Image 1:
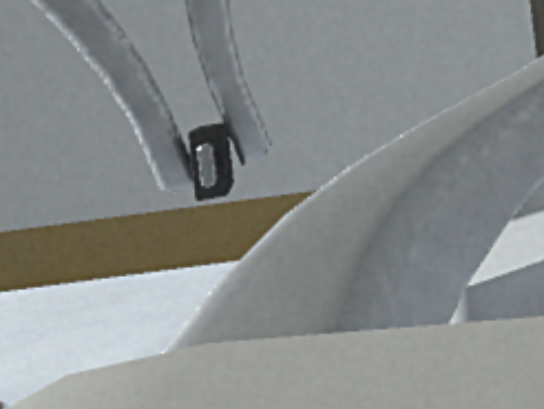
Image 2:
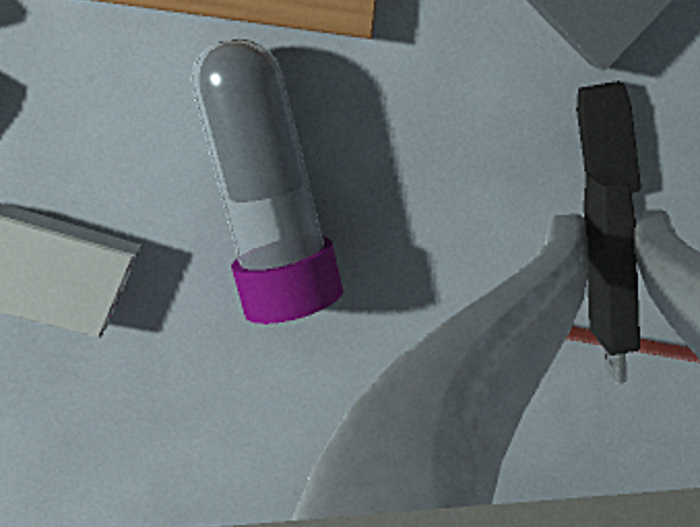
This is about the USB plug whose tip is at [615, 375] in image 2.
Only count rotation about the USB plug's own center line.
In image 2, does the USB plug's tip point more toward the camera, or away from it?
Away
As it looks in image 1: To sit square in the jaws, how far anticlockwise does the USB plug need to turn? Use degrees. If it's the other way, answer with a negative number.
14
